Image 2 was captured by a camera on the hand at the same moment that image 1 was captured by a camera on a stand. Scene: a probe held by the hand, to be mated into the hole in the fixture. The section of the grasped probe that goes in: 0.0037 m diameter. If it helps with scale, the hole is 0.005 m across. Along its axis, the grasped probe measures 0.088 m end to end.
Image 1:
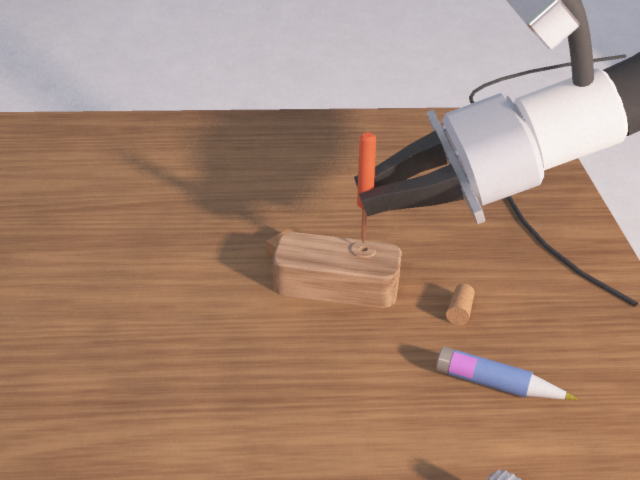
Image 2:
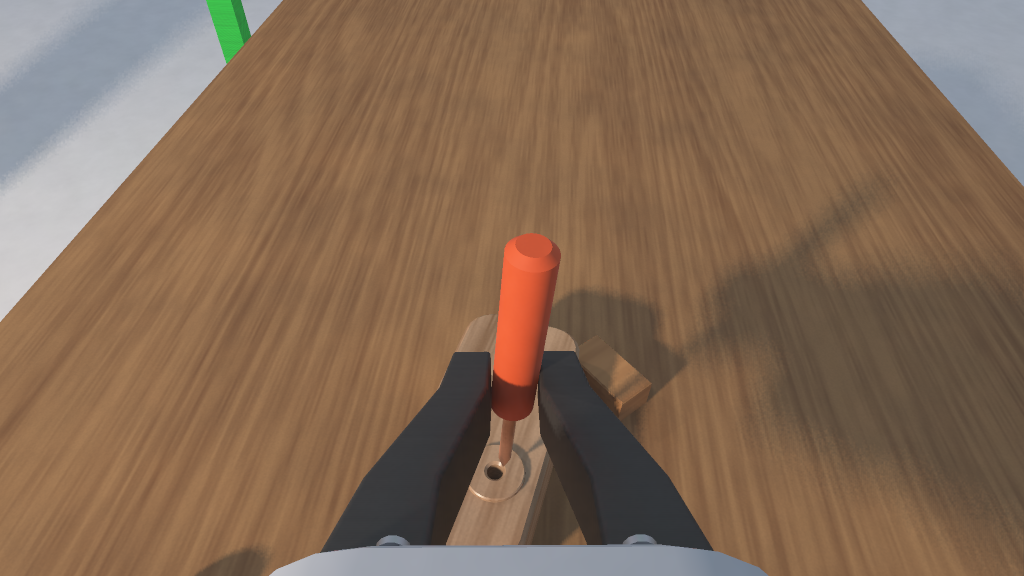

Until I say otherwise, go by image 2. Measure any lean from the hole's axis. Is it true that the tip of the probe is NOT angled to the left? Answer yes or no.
no

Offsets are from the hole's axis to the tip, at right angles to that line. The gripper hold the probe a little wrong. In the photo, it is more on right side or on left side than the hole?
Right side
